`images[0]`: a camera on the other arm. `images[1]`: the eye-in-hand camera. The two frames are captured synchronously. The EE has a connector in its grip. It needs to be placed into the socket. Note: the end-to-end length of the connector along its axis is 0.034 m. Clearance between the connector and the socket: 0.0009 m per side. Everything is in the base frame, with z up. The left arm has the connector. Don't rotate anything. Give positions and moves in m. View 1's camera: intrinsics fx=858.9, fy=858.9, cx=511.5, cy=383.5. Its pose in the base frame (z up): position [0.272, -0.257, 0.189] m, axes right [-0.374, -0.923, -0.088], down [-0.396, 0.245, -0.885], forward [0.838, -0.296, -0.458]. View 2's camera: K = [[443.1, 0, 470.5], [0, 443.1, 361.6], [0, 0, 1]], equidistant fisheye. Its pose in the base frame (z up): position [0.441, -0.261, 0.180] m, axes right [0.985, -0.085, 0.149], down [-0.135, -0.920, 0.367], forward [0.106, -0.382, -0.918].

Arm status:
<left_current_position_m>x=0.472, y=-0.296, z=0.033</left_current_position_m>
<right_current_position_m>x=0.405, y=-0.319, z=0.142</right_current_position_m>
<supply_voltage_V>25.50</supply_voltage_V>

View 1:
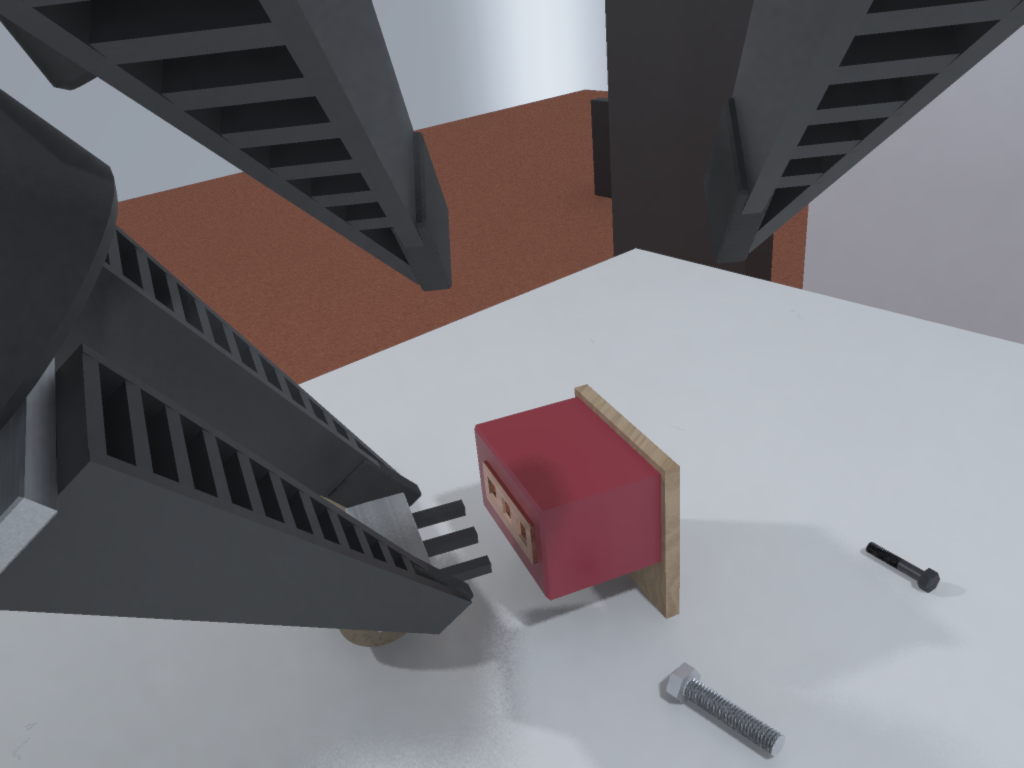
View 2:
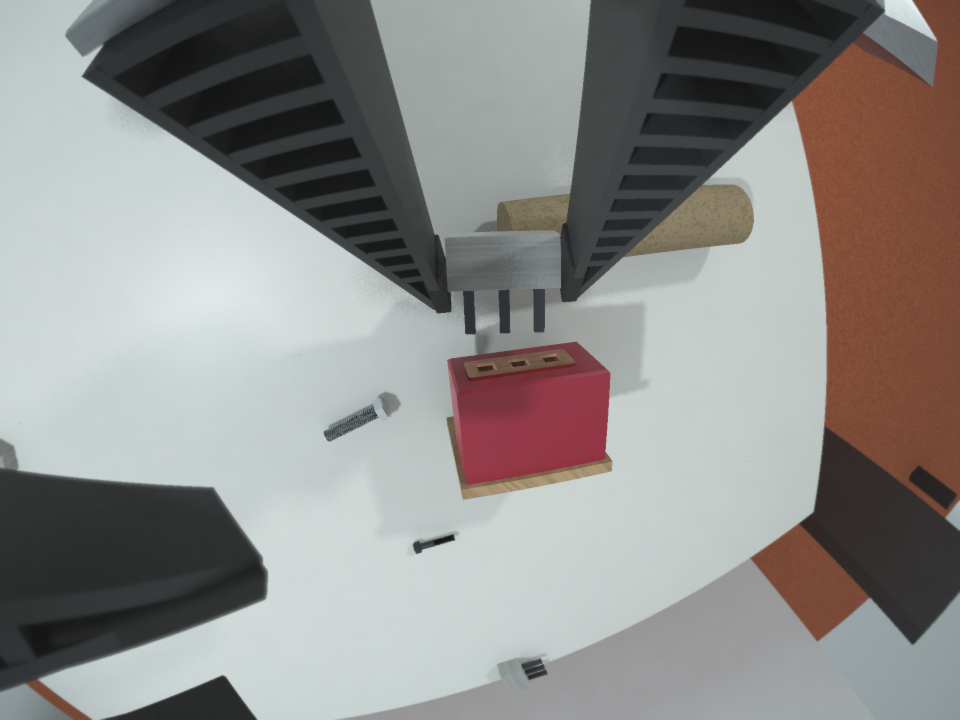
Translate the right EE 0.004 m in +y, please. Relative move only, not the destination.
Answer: x=0.000, y=0.004, z=0.000
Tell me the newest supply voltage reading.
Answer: 25.50 V
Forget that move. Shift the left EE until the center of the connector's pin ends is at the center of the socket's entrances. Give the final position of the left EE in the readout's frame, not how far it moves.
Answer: x=0.476, y=-0.307, z=0.035
